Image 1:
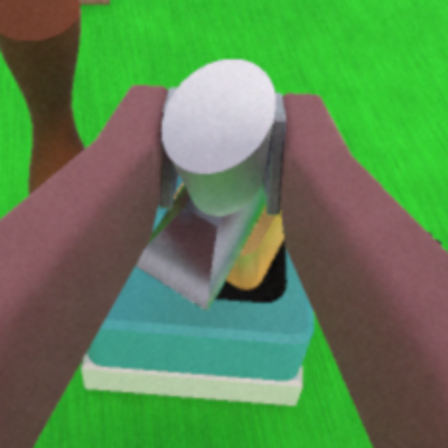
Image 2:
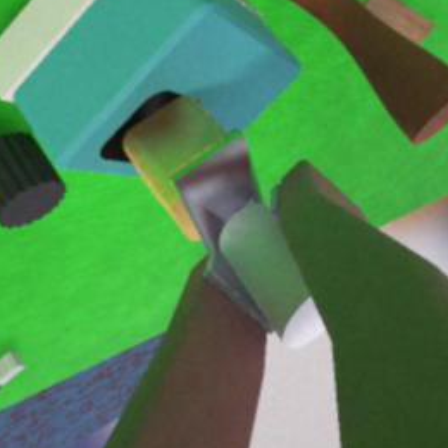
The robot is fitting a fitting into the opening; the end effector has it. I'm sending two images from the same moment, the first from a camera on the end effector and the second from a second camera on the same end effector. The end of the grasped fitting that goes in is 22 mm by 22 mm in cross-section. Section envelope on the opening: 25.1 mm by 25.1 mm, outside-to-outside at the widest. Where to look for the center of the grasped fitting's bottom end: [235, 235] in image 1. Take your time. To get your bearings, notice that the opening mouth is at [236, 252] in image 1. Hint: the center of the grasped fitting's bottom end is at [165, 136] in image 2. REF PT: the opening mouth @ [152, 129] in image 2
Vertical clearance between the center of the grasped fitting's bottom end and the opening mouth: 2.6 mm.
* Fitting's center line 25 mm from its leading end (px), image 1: [230, 195]
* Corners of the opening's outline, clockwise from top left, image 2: [158, 86], [207, 103], [147, 165], [90, 157]

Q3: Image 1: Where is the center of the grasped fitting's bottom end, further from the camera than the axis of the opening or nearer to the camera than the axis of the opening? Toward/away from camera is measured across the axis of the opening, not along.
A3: Further

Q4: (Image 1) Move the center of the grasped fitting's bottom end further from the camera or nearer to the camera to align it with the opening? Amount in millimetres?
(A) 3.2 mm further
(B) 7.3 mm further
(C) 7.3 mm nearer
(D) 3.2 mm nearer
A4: D
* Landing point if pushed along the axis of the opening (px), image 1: [235, 240]
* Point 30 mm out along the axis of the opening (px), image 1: [247, 183]

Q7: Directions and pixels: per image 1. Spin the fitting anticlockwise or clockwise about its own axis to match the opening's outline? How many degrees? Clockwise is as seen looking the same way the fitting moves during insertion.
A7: 28° anticlockwise
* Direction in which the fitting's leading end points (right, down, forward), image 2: [-0.60, -0.60, 0.53]

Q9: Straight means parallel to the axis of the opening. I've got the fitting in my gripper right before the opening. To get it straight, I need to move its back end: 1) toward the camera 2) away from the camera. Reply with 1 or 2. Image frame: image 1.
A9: 2

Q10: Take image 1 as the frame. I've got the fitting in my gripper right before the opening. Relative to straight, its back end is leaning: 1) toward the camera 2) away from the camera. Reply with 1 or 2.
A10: 1

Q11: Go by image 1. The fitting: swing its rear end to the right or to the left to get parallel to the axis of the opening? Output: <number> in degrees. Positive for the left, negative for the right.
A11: -6

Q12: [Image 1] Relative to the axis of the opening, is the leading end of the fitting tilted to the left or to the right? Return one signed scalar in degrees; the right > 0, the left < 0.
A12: 6

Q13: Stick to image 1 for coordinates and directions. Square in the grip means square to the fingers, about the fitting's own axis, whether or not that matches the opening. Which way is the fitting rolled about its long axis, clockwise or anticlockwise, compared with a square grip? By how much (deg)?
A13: 28° clockwise
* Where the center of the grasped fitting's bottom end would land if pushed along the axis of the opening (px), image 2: [160, 129]
